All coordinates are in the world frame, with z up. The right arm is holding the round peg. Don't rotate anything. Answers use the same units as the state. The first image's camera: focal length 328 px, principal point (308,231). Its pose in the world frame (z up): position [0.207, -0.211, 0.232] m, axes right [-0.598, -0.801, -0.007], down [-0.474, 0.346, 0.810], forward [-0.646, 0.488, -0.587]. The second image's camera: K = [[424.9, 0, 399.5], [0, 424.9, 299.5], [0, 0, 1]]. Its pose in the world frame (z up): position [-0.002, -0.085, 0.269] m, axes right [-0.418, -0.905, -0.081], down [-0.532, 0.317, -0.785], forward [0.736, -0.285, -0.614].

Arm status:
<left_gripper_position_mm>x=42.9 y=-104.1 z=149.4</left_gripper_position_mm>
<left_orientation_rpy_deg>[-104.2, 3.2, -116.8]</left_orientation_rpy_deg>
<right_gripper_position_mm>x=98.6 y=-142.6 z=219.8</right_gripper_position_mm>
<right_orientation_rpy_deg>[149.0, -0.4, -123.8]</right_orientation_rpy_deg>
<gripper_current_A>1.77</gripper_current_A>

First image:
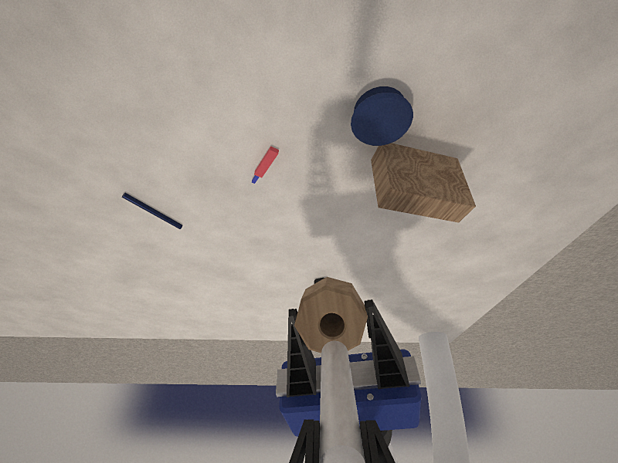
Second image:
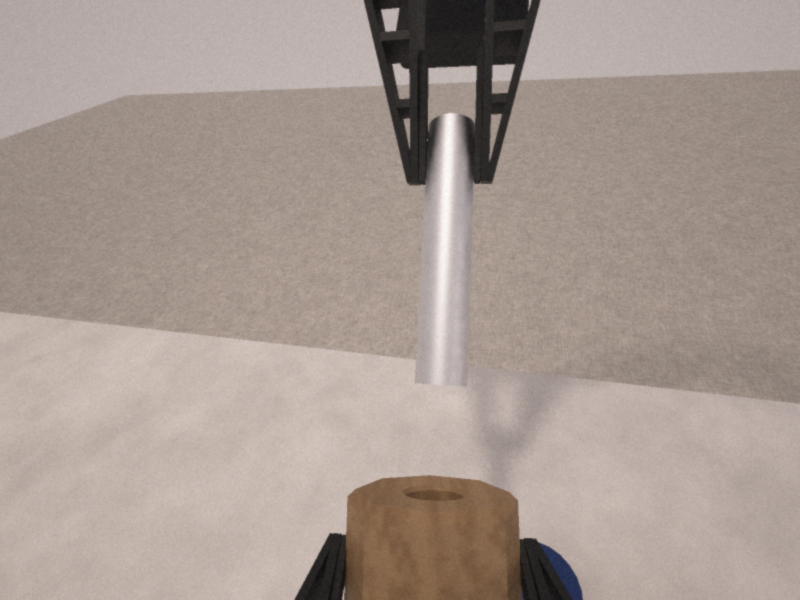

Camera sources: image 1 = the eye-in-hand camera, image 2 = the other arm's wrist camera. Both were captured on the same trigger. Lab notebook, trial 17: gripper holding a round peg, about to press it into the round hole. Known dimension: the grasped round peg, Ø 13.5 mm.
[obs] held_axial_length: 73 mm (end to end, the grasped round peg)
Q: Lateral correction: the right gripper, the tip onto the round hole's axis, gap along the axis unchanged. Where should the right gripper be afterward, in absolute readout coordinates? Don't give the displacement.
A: x=102.1 y=-142.5 z=216.2
